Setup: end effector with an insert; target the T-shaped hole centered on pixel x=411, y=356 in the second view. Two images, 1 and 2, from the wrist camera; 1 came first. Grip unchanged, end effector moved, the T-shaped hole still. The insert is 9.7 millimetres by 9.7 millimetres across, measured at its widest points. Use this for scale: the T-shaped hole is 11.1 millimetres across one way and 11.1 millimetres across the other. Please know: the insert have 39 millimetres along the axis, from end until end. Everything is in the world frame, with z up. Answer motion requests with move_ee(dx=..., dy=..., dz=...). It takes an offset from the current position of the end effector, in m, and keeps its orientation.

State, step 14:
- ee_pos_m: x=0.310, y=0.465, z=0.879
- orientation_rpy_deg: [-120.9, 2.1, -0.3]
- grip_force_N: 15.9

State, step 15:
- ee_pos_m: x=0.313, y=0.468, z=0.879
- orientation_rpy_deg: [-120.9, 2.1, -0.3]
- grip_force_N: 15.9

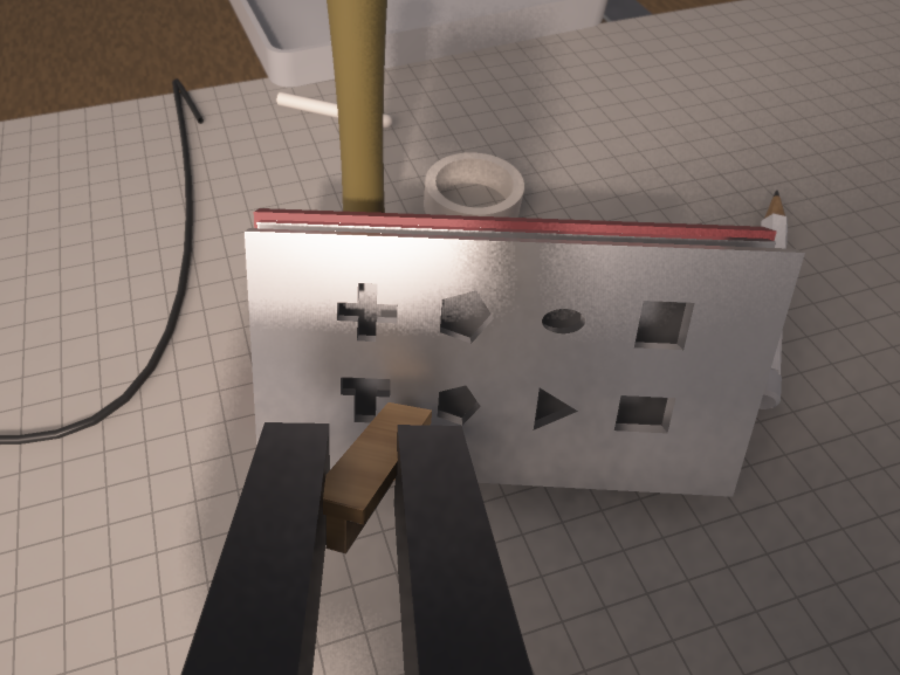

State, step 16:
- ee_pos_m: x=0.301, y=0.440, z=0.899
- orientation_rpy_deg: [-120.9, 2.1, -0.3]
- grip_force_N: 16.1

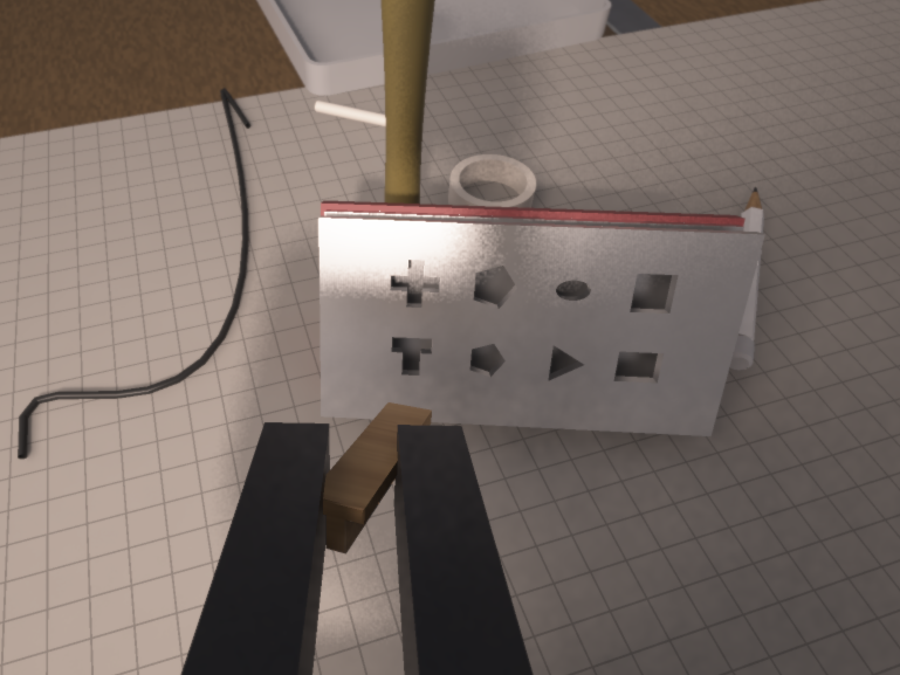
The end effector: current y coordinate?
0.440 m
